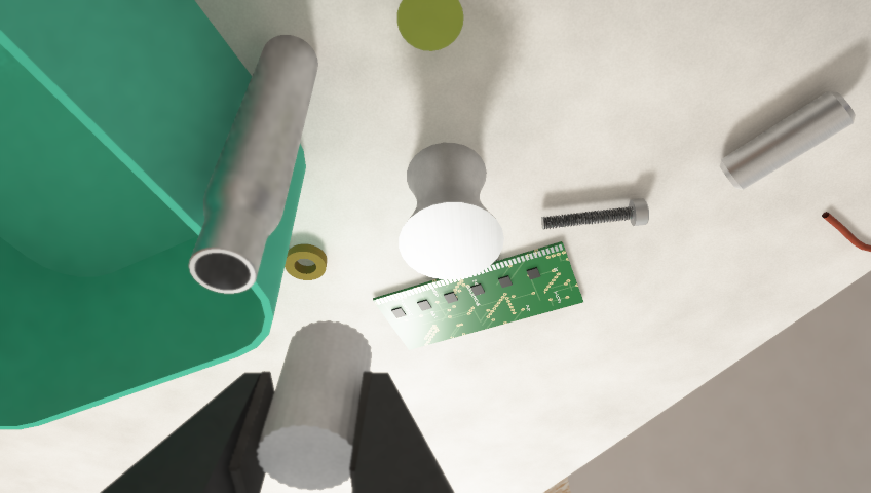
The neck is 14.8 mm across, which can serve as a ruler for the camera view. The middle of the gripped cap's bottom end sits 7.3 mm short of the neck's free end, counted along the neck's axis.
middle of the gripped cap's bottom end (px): (330, 352)
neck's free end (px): (222, 271)
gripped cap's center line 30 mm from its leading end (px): (308, 456)
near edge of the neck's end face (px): (225, 249)
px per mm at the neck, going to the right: 4.7
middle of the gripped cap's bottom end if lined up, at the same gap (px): (214, 296)
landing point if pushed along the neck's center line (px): (333, 328)
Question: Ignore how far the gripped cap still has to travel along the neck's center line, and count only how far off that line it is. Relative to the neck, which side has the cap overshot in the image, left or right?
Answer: Right
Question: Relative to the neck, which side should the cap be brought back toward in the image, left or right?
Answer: Left
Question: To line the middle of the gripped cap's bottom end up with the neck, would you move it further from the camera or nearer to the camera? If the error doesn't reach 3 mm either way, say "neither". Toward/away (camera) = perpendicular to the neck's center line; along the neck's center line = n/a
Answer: nearer
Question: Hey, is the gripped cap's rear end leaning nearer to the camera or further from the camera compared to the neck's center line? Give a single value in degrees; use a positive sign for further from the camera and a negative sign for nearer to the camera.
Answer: -9.7
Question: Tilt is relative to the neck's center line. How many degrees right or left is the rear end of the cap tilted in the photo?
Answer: 4.9° left.
